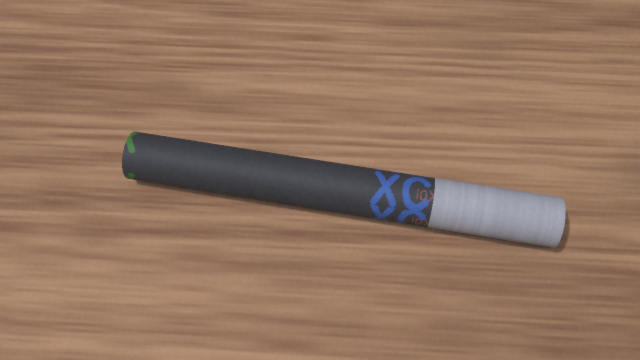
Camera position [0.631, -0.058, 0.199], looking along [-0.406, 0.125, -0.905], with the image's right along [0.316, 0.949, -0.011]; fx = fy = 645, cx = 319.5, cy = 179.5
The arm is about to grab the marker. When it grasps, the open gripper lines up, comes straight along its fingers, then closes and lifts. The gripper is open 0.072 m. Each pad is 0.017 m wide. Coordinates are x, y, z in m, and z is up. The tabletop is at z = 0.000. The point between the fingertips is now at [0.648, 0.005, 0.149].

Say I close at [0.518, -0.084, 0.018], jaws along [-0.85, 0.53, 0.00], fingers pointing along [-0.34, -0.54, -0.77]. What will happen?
It slips out of the fingers as they lift.

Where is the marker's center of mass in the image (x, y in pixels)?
[339, 188]
